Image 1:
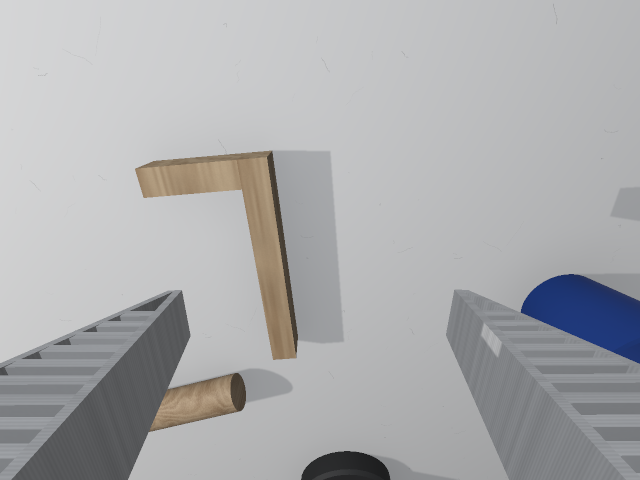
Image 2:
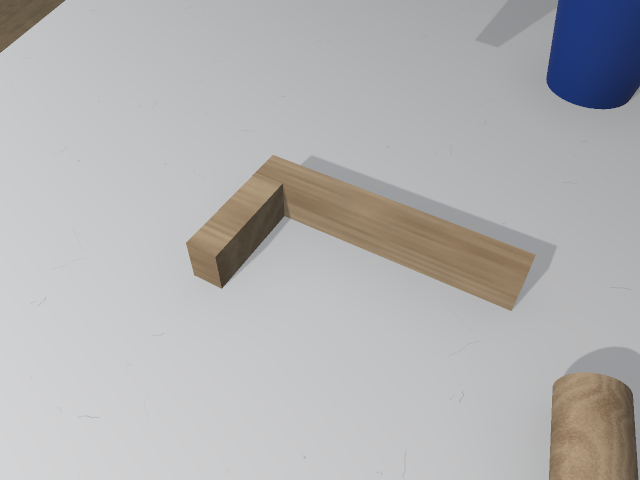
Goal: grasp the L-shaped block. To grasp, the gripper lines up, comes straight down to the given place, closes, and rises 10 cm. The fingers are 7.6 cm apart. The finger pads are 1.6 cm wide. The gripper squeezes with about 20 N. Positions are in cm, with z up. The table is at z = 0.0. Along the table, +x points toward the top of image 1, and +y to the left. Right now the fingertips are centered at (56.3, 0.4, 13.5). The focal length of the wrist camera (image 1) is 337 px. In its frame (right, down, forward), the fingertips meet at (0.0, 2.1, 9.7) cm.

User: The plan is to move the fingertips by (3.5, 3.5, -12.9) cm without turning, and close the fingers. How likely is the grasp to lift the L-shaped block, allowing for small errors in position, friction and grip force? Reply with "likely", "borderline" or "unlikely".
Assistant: unlikely

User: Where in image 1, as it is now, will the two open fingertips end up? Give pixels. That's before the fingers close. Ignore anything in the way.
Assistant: (195, 135) and (322, 135)

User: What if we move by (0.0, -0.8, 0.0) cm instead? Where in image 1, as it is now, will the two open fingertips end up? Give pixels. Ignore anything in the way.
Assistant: (215, 313) and (478, 313)

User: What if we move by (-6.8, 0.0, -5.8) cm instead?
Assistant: (246, 354) and (390, 354)
